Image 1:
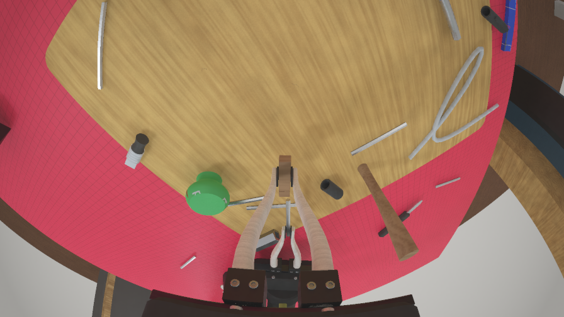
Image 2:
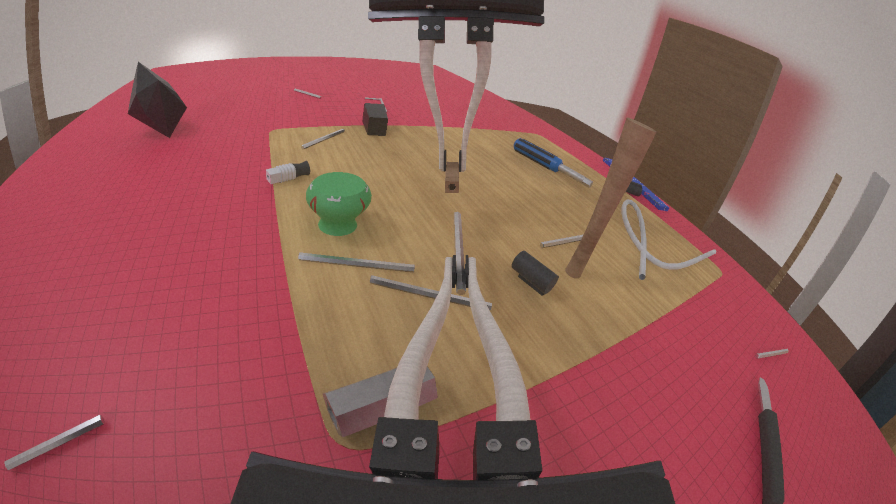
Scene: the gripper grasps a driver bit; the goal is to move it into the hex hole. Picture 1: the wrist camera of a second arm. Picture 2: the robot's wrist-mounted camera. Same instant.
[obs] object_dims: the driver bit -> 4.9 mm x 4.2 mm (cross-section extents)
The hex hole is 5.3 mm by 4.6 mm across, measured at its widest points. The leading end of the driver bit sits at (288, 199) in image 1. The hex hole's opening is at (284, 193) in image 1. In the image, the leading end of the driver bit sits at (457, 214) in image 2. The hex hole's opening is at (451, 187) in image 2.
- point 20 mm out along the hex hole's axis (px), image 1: (284, 207)
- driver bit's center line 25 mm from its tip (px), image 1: (288, 214)
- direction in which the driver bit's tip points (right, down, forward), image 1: [-0.02, -0.76, -0.65]
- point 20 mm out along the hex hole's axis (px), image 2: (451, 200)
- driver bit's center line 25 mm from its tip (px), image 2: (458, 237)
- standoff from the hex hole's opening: 20.1 mm
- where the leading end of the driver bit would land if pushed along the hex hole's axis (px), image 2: (456, 200)
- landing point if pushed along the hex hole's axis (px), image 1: (288, 185)
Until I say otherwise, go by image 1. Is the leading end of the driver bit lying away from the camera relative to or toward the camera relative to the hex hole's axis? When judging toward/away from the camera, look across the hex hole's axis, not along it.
away
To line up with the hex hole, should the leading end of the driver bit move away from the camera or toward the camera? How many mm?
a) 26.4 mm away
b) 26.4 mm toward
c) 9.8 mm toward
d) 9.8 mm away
c
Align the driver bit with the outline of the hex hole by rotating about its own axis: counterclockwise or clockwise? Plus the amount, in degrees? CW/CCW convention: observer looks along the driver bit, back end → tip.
Unclear from this view: somewhere between 48° clockwise and 13° clockwise. I'd look again from closer, or from another side.
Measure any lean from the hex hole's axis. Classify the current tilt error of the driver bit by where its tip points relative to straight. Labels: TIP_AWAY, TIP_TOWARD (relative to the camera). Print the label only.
TIP_TOWARD
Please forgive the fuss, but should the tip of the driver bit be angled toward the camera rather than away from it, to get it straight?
No
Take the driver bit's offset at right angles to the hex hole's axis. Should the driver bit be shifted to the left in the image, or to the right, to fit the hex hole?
It should be shifted to the left.
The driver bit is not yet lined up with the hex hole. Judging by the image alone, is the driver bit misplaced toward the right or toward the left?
Toward the right
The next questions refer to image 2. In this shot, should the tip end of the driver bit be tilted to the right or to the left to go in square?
It should be tilted to the right.
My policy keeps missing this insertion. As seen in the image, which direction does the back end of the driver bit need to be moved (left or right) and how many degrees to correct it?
Left, 2 degrees
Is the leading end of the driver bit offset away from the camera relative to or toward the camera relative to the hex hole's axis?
away
